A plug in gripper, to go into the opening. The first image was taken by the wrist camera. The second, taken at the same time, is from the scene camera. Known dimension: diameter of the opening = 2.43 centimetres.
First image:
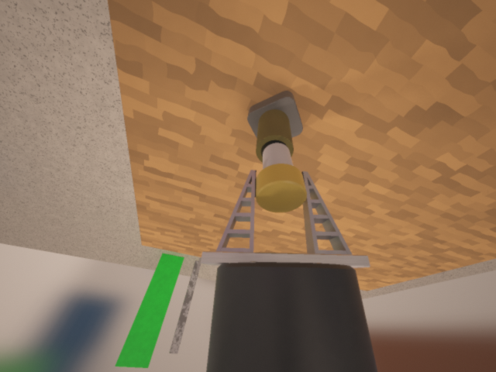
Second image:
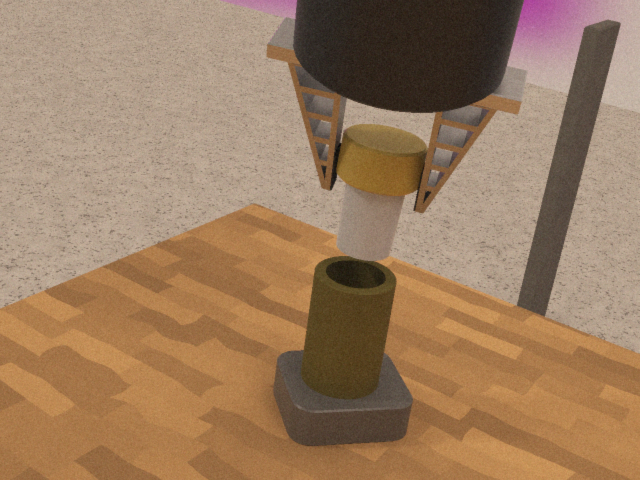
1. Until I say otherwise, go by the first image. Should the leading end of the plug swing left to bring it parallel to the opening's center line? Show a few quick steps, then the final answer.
Leading end at (276, 154)
30 mm back along its center line: (279, 180)
If it were straight, that would be at (277, 180)
The difference has a component of 1.9 px right
At about 1.42 px/mm, that's 1.9 / 1.42 = 1.3 mm
Its rear end leans asin(1.3 / 30) = 2° that way, so its leading end points left
Final answer: no
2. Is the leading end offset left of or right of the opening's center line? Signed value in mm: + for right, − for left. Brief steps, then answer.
Leading end at (276, 154), opening at (274, 151)
Gap along the axis ≈ 9.8 mm
Pushed straight in, it lands at (275, 147)
Its miss has a component of 1.5 px right
Scale that way ≈ 1.15 px/mm
Offset = 1.5 / 1.15 = 1.3 mm
Final answer: +1.3
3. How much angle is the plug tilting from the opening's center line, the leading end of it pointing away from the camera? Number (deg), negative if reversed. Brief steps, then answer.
Leading end at (276, 154)
30 mm back along its center line: (279, 180)
If it were straight, that would be at (277, 180)
The difference has a component of 0.3 px away from the camera
At about 0.99 px/mm, that's 0.3 / 0.99 = 0.3 mm
Its rear end leans asin(0.3 / 30) = 1° that way, so its leading end points toward the camera
Final answer: -1
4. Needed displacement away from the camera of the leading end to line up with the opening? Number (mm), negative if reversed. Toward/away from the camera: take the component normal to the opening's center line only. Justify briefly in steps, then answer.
The first image: leading end at (276, 154), opening at (274, 151)
The second image: leading end at (363, 247), opening at (355, 274)
Let g be the gap along the axis, d the offset away from the first image's camera, and s the offset to the right in the first image
s ≈ 1.3 mm
In the first image it looks 2.1 mm out along the axis: 0.59 g + 0.81 d - 0.01 s = 2.1
In the second image it looks 10.8 mm out along the axis: 0.9 g - 0.44 d + 0.01 s = 10.8
Solving: g = 9.8 mm, d = -4.5 mm
Final answer: +4.5
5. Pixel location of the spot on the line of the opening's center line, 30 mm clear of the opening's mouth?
(275, 175)
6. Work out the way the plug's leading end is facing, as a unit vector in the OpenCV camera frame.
[0.01, -0.72, 0.69]
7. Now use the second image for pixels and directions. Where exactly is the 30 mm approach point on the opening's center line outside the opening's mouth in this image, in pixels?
(366, 205)
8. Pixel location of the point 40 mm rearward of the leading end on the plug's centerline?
(382, 155)
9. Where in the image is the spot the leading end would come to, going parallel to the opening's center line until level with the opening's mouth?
(359, 269)
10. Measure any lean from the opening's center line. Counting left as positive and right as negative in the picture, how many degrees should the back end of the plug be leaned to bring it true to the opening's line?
3°
